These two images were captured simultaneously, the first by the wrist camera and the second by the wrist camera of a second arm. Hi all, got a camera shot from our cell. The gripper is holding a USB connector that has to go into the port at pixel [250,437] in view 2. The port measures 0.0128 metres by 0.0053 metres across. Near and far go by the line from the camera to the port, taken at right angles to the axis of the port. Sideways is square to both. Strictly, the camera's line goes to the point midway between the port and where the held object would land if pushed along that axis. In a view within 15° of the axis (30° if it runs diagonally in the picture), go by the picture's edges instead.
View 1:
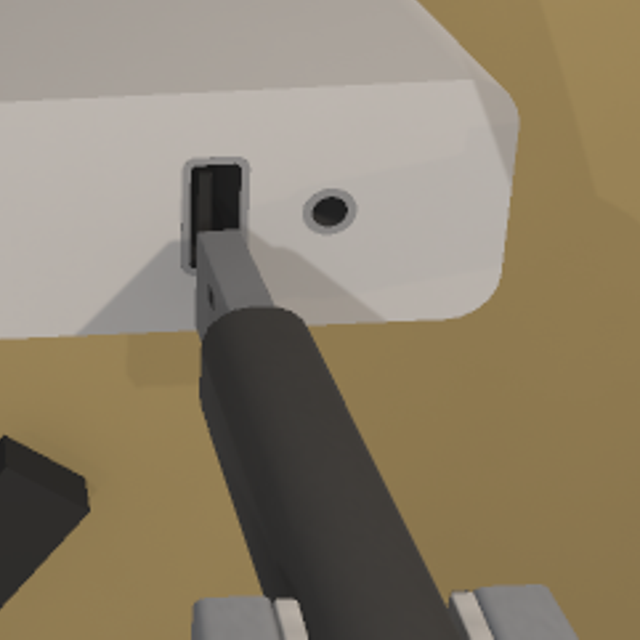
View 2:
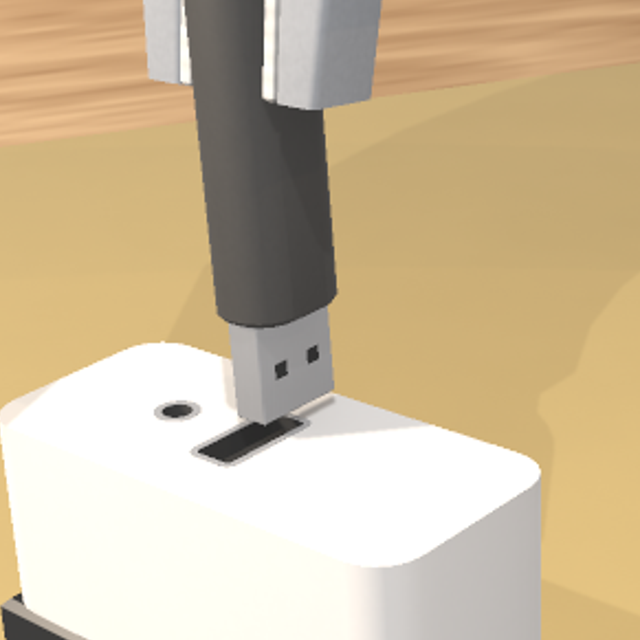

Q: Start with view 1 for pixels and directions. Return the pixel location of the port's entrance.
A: [214, 216]
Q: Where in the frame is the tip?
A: [216, 277]
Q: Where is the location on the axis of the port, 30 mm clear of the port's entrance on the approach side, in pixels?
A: [309, 459]
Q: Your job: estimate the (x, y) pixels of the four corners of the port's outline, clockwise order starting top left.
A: [190, 165], [241, 163], [238, 266], [189, 268]
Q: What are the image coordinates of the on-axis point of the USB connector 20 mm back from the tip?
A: [281, 435]
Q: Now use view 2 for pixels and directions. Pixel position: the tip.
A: [286, 403]
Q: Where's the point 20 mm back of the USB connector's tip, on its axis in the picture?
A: [271, 239]
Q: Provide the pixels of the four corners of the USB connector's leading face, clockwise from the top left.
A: [236, 417], [307, 382], [335, 390], [265, 426]
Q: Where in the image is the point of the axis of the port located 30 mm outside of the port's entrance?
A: [231, 185]
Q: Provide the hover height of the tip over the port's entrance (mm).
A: 2.0 mm
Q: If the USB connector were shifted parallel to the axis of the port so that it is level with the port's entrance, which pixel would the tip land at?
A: [287, 419]
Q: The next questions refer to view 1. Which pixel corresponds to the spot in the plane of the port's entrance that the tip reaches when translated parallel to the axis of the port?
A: [212, 264]
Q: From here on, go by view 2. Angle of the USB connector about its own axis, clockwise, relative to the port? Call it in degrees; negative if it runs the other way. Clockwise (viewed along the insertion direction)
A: 0
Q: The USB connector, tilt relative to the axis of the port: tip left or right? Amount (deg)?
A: right, 1 deg
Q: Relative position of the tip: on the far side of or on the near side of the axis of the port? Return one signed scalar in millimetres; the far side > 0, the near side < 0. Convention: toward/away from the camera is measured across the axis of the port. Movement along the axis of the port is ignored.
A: 4.1
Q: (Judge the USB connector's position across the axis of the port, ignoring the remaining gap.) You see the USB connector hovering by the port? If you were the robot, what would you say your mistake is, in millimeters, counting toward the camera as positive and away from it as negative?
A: -4.1 mm
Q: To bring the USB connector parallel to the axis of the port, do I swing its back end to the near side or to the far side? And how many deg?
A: near side, 1 deg
